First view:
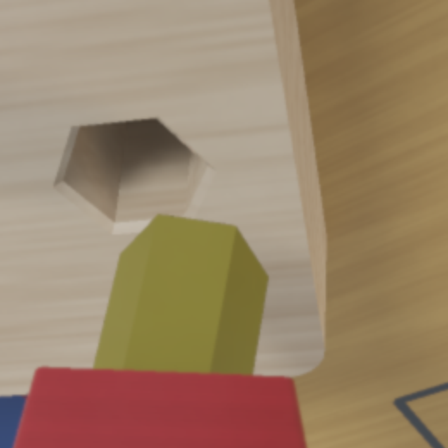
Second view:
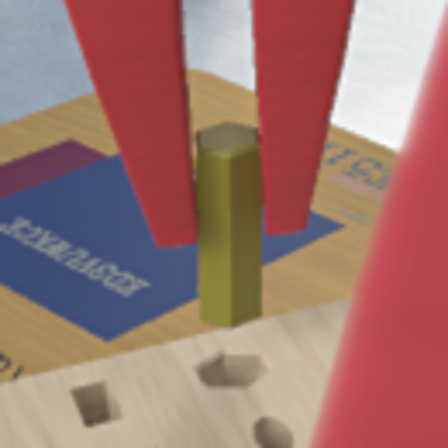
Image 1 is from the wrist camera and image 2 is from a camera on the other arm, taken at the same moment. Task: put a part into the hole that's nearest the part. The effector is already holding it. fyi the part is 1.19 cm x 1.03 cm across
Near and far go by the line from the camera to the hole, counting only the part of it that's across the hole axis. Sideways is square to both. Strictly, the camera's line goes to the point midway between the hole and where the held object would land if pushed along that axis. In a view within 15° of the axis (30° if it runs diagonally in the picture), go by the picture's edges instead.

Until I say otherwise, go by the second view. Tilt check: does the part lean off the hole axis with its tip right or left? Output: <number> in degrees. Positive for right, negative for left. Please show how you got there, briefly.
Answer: Tip at (230, 311)
30 mm back along its center line: (228, 167)
If it were straight, that would be at (223, 160)
The difference has a component of 4.9 px right
At about 6.24 px/mm, that's 4.9 / 6.24 = 0.8 mm
Its back end leans asin(0.8 / 30) = 2° that way, so its tip points left
So: -2

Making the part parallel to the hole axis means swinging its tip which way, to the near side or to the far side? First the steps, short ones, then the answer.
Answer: If it were straight, the part would be seen about 59° from end-on
It's seen about 54° from end-on
Its back end leans 59 - 54 = 5° to the near side, so its tip points to the far side
So: near side

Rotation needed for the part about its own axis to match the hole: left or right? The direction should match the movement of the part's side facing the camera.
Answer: right

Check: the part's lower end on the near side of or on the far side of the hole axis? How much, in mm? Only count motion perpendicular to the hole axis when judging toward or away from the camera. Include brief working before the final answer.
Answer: The second view: tip at (230, 311), hole at (234, 368)
The first view: tip at (195, 259), hole at (133, 179)
Let g be the gap along the axis, d the offset away from the second view's camera, and s the offset to the right in the second view
s ≈ -0.1 mm
In the second view it looks 9.8 mm out along the axis: 0.84 g + 0.54 d = 9.8
In the first view it looks 5.6 mm across the axis (right is positive): 1.0 d + 0.09 s = 5.6
Solving: g = 8.1 mm, d = 5.6 mm
So: 5.6 mm to the far side
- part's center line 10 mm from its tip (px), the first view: (174, 363)
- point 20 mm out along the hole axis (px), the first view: (108, 378)
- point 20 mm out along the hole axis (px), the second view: (229, 268)
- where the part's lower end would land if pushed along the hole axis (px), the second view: (232, 350)
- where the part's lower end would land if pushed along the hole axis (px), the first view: (202, 184)

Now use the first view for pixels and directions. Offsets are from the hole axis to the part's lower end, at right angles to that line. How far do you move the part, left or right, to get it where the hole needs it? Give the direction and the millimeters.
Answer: 5.6 mm left

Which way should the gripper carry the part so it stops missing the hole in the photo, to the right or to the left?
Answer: It should carry it to the left.

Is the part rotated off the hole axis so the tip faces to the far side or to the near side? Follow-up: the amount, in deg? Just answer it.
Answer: 2° to the near side
